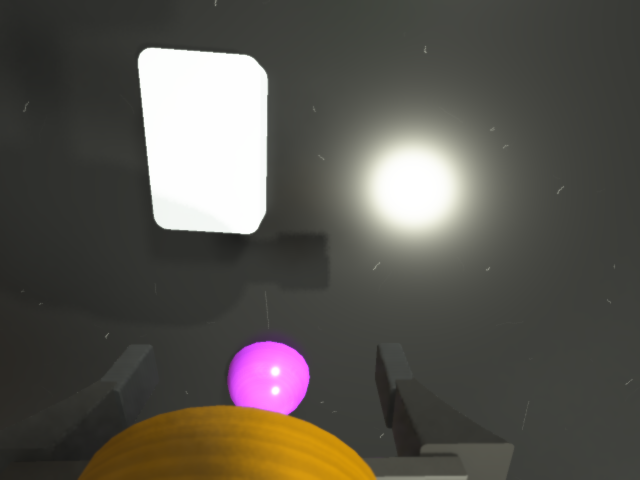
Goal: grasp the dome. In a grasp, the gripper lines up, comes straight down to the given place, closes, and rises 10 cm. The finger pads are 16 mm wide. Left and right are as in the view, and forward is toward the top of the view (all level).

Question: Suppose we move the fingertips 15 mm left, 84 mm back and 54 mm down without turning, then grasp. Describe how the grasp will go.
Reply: It slips out of the fingers as they lift.

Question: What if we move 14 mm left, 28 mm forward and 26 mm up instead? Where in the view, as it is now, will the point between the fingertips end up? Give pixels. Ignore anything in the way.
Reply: (204, 344)

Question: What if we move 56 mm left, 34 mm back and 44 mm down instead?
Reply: (181, 360)
